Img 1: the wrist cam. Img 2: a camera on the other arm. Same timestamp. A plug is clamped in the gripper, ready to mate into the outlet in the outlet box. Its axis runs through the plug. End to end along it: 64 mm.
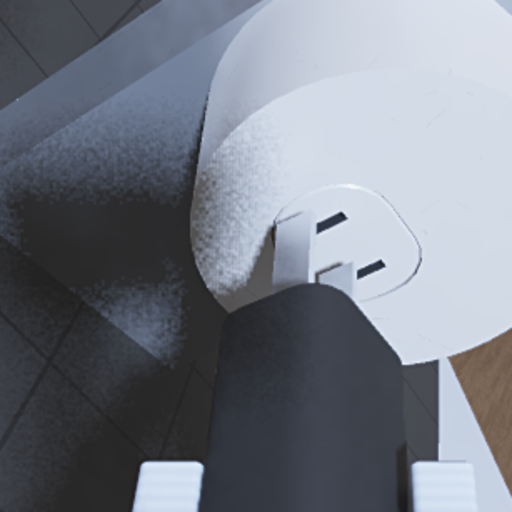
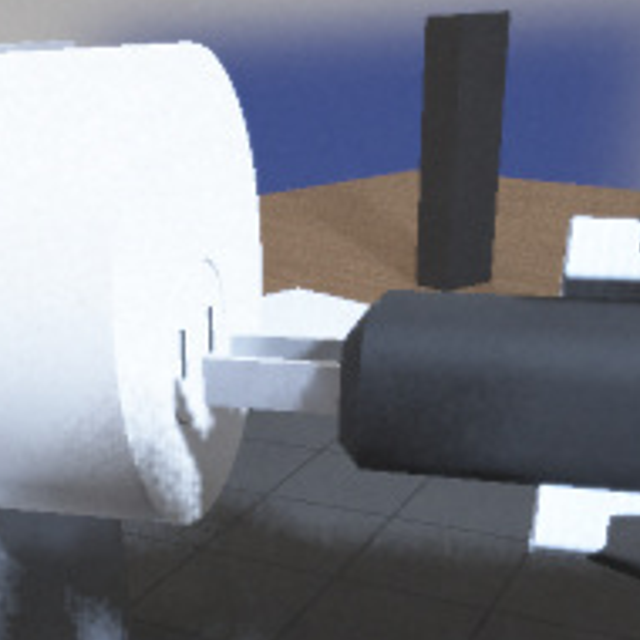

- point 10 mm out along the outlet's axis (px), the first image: (349, 290)
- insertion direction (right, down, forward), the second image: [-0.95, -0.09, 0.30]
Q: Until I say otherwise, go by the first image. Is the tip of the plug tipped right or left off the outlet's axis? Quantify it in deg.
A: 1 degree right
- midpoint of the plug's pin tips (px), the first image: (318, 244)
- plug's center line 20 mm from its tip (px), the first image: (314, 341)
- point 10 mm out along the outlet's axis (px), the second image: (265, 344)
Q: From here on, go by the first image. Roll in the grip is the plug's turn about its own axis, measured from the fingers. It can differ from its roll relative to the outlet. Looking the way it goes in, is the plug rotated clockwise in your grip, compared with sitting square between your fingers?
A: No
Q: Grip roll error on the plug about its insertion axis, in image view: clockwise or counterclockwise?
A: counterclockwise
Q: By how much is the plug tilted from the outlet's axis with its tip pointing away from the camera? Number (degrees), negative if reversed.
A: -1
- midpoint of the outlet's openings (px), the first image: (347, 247)
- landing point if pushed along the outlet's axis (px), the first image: (318, 224)
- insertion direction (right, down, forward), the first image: [-0.02, -0.76, 0.65]
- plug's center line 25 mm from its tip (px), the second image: (400, 379)
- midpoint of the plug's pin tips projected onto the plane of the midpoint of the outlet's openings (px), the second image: (182, 365)
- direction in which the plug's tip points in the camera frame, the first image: [0.00, -0.77, 0.64]
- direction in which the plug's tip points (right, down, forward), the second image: [-0.95, -0.12, 0.29]
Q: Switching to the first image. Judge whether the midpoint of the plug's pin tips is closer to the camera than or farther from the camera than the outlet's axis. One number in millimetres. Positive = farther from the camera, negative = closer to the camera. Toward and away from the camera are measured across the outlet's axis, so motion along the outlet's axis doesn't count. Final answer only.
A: -5.3
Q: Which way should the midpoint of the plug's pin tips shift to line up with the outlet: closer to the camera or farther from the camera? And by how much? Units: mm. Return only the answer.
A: 5.3 mm farther
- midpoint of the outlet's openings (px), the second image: (197, 341)
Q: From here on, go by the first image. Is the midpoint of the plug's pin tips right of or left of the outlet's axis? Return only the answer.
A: left
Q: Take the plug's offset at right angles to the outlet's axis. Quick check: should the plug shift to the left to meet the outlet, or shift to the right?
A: It should shift to the right.
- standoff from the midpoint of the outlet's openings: 4.9 mm
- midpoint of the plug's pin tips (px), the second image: (216, 366)
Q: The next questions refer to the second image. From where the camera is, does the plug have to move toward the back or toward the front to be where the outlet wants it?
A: back
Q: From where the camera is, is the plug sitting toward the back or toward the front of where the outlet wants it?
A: front
